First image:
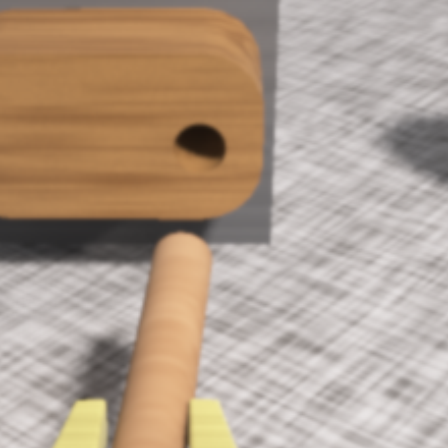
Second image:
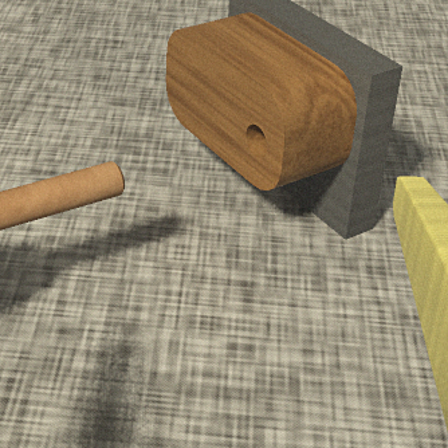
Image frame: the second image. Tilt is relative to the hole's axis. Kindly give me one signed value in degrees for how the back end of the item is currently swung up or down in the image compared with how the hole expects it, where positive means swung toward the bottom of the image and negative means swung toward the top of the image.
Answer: -2°
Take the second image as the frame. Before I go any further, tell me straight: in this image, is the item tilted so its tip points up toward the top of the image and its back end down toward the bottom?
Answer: No
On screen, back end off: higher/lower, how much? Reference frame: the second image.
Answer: Higher, 2°
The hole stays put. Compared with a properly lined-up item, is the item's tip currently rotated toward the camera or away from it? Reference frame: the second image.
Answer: The tip is rotated 3° toward the camera.
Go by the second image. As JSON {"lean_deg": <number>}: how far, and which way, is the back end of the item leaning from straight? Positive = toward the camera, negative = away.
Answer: {"lean_deg": -3}
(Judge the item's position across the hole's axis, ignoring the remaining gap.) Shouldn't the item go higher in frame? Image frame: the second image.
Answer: No
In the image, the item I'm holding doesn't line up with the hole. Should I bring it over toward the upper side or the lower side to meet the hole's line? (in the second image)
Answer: lower
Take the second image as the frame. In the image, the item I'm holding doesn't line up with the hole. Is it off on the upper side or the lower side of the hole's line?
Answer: upper
